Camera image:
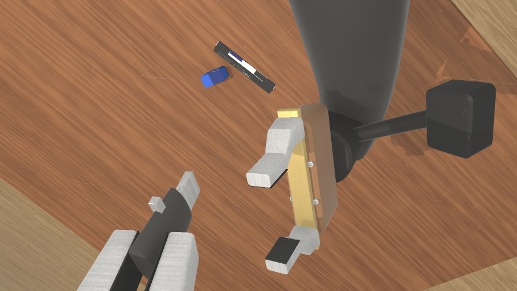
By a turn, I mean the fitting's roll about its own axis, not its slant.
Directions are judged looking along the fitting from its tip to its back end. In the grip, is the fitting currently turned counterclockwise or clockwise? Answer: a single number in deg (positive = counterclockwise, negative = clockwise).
-7
